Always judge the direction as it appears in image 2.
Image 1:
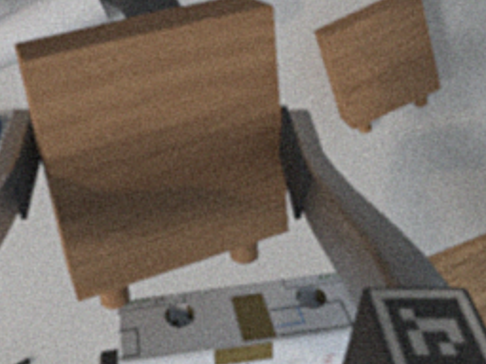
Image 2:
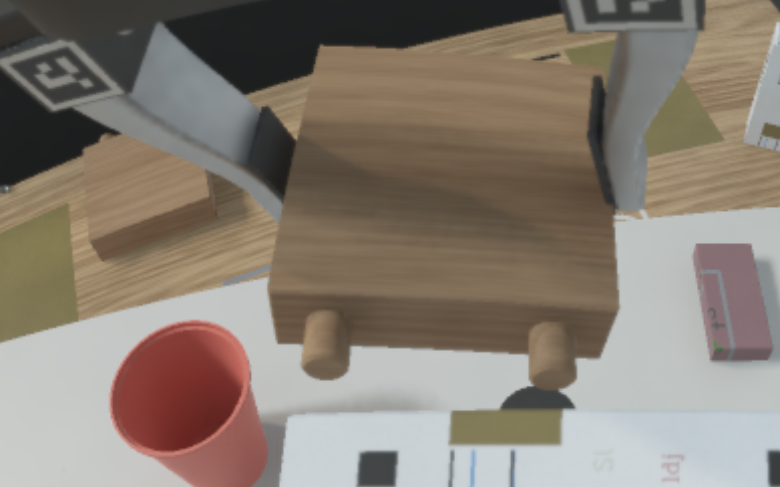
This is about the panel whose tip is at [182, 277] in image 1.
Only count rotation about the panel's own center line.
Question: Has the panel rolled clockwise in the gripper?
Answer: Yes
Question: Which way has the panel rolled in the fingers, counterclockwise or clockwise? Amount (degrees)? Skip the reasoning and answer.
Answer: 19 degrees clockwise
